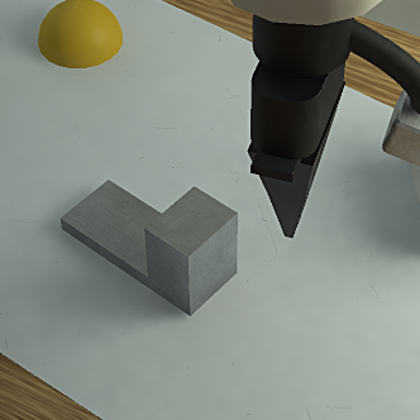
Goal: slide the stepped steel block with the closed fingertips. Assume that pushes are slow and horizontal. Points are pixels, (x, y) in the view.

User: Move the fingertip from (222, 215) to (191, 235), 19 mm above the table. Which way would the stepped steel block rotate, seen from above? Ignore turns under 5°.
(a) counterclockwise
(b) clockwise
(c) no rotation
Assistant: c
